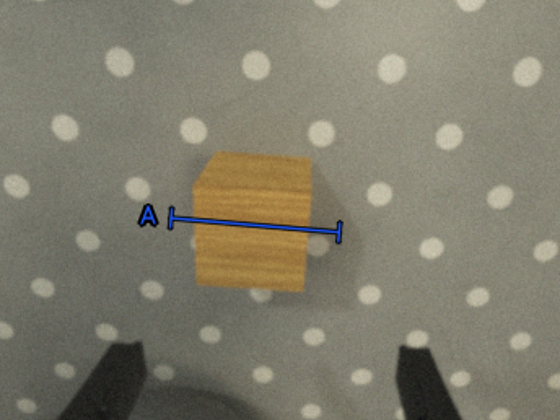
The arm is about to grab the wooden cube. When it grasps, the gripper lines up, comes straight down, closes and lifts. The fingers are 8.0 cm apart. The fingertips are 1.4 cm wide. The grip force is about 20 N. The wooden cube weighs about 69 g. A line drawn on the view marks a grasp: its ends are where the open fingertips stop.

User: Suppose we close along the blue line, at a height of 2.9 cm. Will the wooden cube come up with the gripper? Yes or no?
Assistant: Yes
